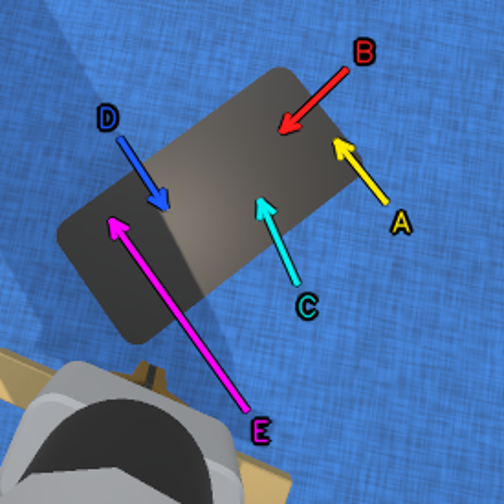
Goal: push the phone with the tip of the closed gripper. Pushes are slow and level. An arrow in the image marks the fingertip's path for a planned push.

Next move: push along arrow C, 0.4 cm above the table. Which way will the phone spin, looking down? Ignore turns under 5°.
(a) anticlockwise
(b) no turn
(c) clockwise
a
